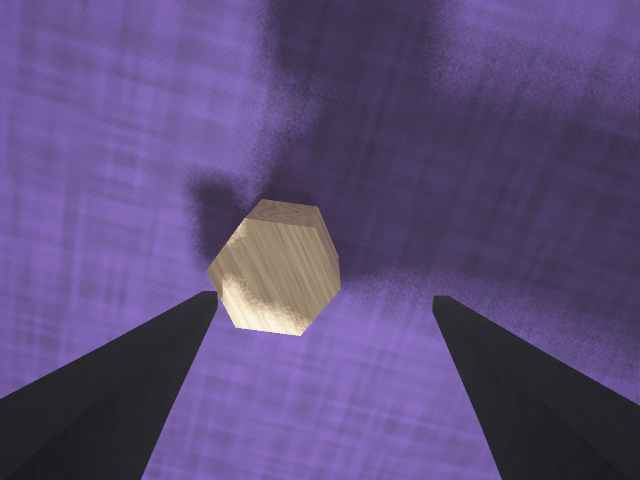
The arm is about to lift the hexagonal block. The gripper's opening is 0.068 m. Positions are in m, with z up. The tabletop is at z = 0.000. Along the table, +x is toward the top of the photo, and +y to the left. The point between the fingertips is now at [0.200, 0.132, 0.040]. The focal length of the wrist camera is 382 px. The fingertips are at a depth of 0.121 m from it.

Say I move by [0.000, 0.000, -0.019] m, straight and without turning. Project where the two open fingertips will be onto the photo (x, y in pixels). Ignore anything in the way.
[232, 275] and [418, 279]

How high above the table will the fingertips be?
0.021 m

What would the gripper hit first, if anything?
The hexagonal block

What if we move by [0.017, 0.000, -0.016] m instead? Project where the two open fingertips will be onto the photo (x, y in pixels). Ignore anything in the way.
[226, 233] and [424, 237]

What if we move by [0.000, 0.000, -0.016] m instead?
[230, 278] and [420, 282]

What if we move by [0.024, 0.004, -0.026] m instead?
[220, 206] and [407, 209]

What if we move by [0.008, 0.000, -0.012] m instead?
[225, 262] and [425, 265]

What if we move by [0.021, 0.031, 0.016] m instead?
[78, 249] and [337, 253]

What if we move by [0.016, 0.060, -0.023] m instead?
[70, 230] and [255, 233]

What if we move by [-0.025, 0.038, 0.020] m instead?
[74, 405] and [311, 411]
